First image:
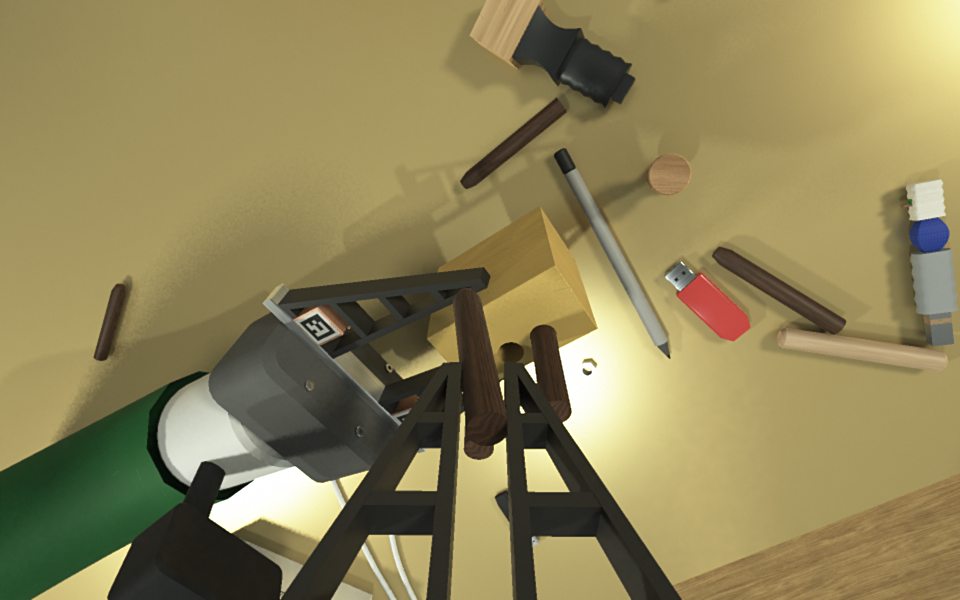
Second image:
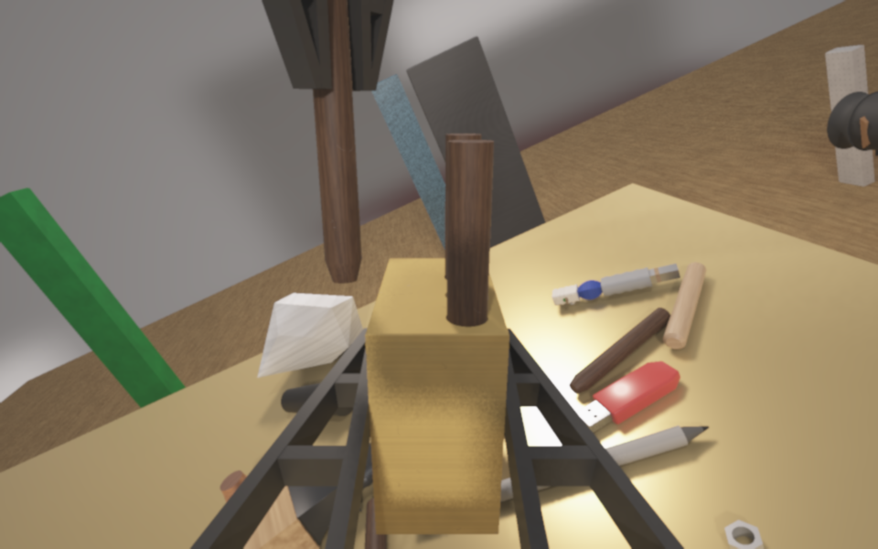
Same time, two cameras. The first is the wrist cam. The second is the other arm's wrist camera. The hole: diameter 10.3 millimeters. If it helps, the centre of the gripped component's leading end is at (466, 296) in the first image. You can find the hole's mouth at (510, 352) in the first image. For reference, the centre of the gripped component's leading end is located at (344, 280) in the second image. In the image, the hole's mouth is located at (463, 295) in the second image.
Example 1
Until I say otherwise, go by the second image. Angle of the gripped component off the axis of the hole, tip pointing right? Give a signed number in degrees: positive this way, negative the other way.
1.0
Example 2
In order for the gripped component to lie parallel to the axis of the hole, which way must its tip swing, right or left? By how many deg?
1.0° left
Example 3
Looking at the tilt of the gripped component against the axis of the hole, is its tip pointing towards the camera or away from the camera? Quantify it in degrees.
8.2° towards
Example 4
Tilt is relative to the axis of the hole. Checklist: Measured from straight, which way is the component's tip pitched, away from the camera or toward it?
The tip is pitched 8.2° toward the camera.
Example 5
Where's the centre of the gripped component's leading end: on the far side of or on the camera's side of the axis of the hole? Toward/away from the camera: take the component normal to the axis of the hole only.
Far side
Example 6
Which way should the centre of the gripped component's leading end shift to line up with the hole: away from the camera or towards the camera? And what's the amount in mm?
3.9 mm towards
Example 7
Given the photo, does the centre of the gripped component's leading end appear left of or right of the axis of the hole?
Left
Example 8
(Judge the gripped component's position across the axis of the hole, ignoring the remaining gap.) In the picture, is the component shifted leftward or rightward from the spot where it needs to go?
It's shifted leftward.
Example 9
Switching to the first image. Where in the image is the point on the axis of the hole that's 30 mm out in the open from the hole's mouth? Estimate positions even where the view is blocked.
(514, 406)
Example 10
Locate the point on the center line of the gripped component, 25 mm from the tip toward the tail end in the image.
(471, 329)
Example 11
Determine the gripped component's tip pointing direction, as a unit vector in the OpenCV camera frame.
[-0.09, -0.41, 0.91]
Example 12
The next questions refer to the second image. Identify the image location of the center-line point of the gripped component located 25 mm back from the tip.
(338, 187)
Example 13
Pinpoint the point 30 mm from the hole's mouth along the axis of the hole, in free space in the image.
(465, 184)
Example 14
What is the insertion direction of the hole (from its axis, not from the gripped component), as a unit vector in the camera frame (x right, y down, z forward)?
[0.00, 0.95, 0.32]
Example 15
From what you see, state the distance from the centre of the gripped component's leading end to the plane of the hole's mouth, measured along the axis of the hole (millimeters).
3.6
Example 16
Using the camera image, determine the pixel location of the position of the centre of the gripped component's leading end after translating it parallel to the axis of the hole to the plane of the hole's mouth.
(345, 293)
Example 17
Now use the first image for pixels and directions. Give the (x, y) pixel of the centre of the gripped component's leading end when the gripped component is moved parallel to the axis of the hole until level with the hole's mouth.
(466, 291)
